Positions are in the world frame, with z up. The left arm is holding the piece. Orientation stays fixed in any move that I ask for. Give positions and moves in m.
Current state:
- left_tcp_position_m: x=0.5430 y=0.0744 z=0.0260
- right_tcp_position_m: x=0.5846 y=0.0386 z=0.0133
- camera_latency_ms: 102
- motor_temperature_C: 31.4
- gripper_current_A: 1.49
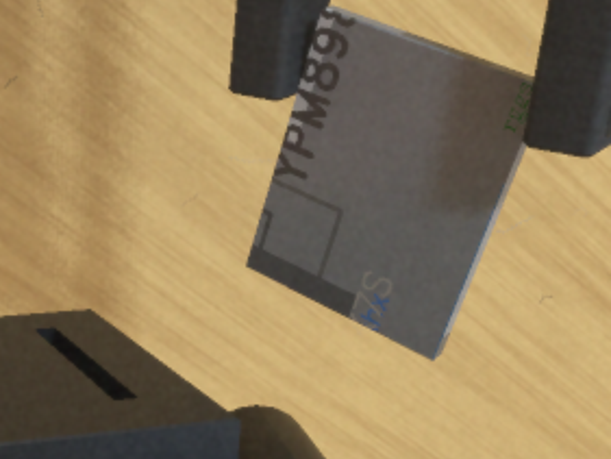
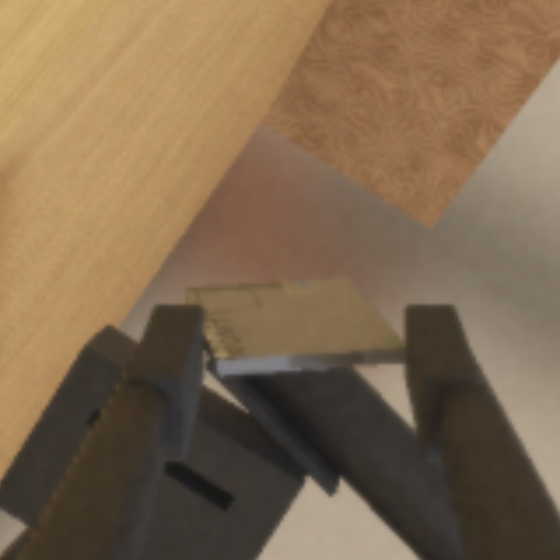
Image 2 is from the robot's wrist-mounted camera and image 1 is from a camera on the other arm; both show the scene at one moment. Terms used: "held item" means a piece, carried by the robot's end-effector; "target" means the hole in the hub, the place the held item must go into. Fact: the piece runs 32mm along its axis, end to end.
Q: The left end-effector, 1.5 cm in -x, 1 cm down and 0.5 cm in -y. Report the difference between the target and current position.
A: x=-0.0150 y=-0.0050 z=-0.0100
